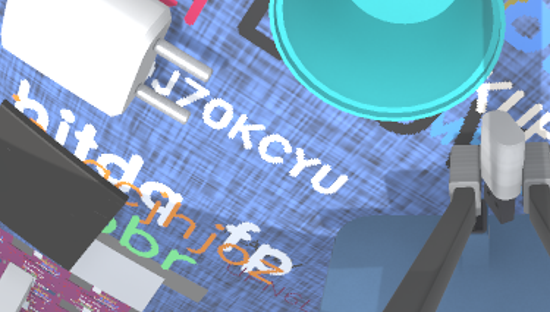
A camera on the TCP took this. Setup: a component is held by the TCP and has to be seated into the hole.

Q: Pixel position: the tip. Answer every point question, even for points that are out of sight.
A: (498, 209)
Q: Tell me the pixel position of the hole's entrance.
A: (474, 215)
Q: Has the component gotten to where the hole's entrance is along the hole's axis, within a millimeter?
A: Yes
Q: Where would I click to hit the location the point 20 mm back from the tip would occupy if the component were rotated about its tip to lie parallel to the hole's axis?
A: (498, 160)
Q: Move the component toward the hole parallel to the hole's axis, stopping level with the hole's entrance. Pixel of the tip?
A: (498, 210)
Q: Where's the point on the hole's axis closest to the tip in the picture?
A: (474, 214)
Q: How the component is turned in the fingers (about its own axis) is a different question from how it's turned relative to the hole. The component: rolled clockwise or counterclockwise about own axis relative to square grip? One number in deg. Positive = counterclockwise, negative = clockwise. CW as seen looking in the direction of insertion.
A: 26
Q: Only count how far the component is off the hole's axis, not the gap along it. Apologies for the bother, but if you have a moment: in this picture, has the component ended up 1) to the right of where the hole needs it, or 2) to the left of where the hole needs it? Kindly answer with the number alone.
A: 1
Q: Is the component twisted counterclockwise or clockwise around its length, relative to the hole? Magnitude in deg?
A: 26° counterclockwise
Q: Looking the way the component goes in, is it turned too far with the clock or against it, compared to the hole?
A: Against it
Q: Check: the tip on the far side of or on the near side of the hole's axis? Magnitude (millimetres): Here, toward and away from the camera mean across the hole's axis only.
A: 2 mm to the far side
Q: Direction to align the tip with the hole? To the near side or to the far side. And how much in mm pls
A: 2 mm to the near side
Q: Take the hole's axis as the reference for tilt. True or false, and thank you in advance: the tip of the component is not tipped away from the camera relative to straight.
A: False
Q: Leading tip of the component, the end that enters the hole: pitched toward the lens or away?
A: Away
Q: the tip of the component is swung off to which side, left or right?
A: left
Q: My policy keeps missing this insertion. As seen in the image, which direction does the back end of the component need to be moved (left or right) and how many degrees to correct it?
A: Left, 2 degrees
